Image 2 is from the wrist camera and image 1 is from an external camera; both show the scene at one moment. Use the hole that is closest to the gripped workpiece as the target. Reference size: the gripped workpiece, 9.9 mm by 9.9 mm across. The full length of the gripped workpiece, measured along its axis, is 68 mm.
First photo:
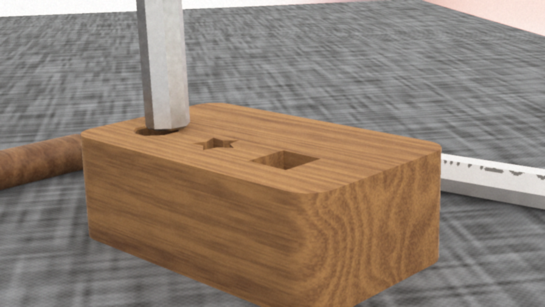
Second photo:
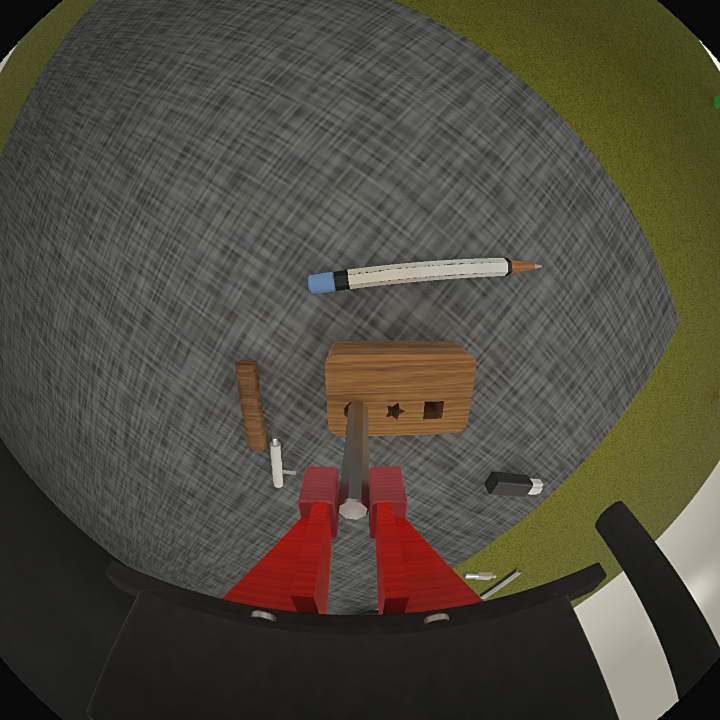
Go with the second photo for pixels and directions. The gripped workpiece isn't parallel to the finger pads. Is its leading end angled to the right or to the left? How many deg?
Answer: Right, 1 degree

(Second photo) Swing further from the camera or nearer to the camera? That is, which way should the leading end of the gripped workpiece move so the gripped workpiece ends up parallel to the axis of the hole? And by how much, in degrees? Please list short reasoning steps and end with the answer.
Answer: Leading end at (357,409)
50 mm back along its center line: (354,474)
If it were straight, that would be at (357,474)
The difference has a component of 0.1 px further from the camera
At about 2.01 px/mm, that's 0.1 / 2.01 = 0.0 mm
Its rear end leans asin(0.0 / 50) = 0° that way
Answer: 0 degrees

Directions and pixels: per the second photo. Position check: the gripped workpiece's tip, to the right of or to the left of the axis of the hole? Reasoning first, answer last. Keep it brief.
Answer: Leading end at (357,409), hole at (354,411)
Gap along the axis ≈ 0.7 mm
Pushed straight in, it lands at (357,408)
Its miss has a component of 3.6 px to the right
Scale that way ≈ 1.94 px/mm
Offset = 3.6 / 1.94 = 1.9 mm
Answer: Right

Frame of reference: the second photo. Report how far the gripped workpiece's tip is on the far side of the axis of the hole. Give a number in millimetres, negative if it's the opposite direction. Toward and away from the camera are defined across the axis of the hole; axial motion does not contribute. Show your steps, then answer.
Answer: The second photo: leading end at (357,409), hole at (354,411)
The first photo: leading end at (168,126), hole at (156,129)
Let g be the gap along the axis, d the offset away from the second photo's camera, and s the offset to the right in the second photo
s ≈ 1.9 mm
In the second photo it looks -1.4 mm out along the axis: 0.49 g + 0.87 d - 0.01 s = -1.4
In the first photo it looks 0.6 mm out along the axis: 0.97 g - 0.14 d - 0.19 s = 0.6
Solving: g = 0.7 mm, d = -2.0 mm
Answer: -2.0

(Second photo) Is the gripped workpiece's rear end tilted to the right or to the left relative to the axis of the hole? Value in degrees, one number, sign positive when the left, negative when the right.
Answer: 1

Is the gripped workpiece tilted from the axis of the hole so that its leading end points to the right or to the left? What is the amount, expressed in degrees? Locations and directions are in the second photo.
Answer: Right, 1 degree
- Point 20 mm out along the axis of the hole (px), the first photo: (151,46)
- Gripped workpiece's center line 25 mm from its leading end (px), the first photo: (160,21)
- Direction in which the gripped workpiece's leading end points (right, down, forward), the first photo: [0.04, 0.97, 0.25]
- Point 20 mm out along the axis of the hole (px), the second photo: (353,433)
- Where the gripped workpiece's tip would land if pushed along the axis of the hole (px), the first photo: (168,129)
